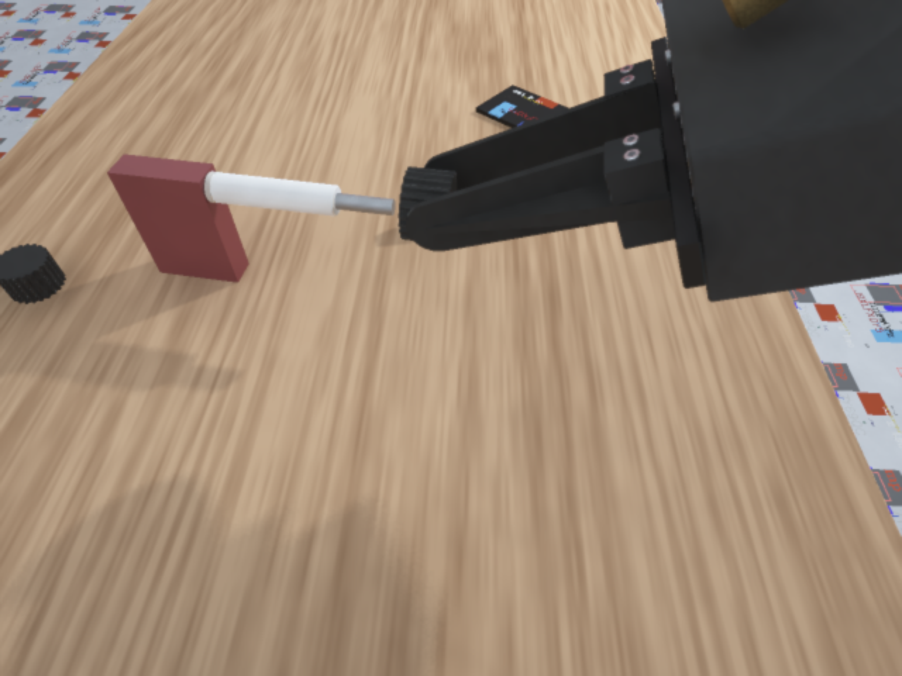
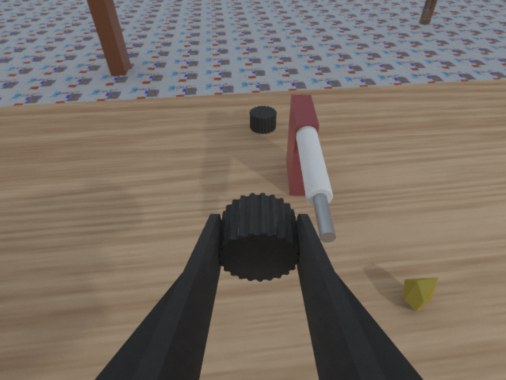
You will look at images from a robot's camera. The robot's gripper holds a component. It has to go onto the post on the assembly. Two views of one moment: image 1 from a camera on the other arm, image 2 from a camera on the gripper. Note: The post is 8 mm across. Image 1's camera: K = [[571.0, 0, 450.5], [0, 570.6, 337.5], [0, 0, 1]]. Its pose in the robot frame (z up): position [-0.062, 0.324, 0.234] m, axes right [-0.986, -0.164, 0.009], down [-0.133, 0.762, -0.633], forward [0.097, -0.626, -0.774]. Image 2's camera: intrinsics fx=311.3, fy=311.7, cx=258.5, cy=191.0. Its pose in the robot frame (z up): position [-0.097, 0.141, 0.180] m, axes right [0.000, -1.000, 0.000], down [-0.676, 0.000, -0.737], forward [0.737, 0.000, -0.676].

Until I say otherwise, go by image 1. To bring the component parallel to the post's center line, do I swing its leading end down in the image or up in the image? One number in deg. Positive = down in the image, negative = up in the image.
0

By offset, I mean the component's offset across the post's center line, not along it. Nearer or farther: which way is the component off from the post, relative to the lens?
Nearer

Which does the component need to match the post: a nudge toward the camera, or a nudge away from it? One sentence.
It needs a nudge away from the camera.
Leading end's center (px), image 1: x=406, y=203
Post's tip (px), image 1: x=393, y=207
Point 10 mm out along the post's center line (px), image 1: x=413, y=209
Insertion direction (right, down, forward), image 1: [-0.99, -0.13, 0.10]
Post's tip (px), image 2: x=327, y=237
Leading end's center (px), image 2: x=258, y=219
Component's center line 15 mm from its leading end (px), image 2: x=258, y=250
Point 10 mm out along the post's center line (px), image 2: x=331, y=254
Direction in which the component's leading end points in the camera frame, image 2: [0.00, -0.68, 0.73]
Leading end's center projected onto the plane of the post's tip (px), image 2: x=258, y=192
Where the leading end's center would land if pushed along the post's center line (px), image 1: x=369, y=199

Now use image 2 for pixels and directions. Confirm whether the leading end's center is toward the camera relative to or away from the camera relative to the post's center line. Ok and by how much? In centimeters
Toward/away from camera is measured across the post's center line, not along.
Toward, 3.5 cm
